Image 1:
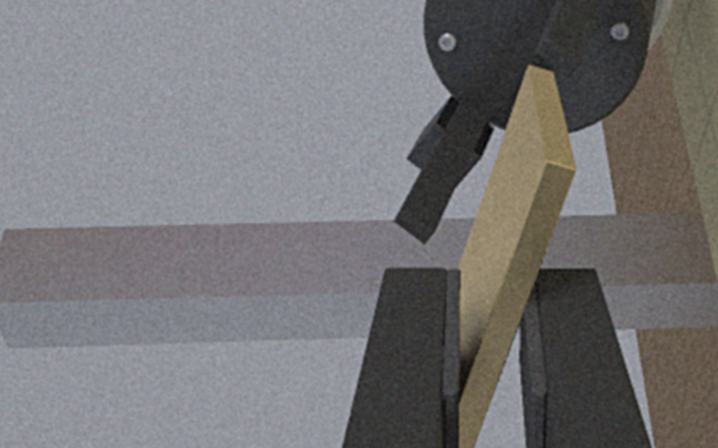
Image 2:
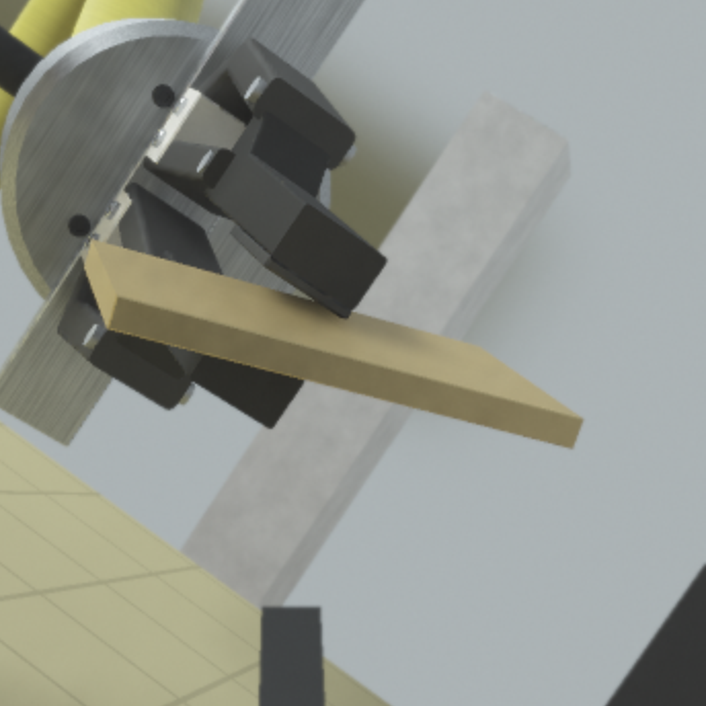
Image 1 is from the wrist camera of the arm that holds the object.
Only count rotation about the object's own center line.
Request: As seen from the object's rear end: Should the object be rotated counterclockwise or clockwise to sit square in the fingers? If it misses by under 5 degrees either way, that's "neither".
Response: counterclockwise
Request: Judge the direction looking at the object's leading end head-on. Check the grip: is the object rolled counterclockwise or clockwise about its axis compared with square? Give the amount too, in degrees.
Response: counterclockwise, 17 degrees
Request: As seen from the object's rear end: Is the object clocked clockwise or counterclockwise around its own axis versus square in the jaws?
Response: clockwise
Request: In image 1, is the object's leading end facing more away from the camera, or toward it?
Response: away
